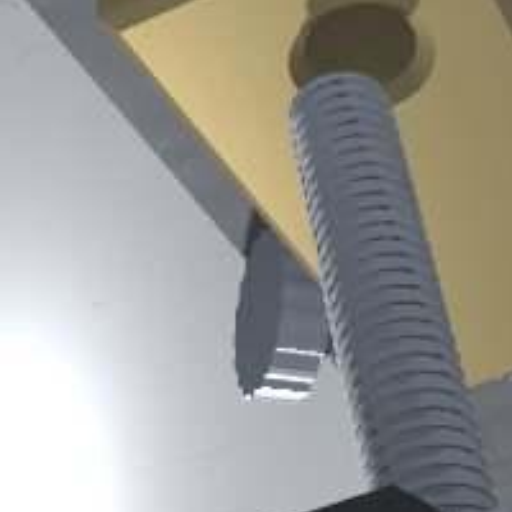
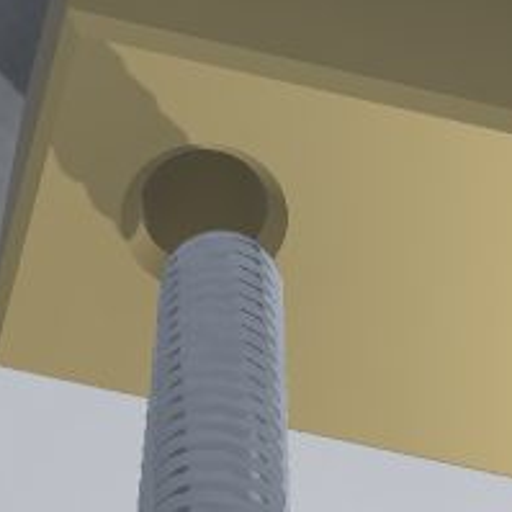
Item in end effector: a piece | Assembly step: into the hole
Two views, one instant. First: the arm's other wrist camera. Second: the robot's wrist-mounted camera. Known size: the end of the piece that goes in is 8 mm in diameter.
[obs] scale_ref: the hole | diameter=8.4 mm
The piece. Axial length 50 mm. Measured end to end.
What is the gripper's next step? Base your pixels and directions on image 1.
Swing the piece's tail end 3.6° left and 4.9° to the far side, pivoting on its tip. Shift the piece 2.2 mm right and 2.8 mm to the near side. Then slide it straight in.
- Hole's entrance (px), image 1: (362, 59)
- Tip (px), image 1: (339, 110)
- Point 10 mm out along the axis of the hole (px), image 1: (377, 160)
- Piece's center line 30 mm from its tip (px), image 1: (411, 417)
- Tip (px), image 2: (221, 284)
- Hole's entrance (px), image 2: (204, 218)
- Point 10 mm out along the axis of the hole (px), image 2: (205, 324)
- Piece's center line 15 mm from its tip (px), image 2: (216, 440)
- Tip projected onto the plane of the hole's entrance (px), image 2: (221, 264)
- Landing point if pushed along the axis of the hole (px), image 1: (337, 91)
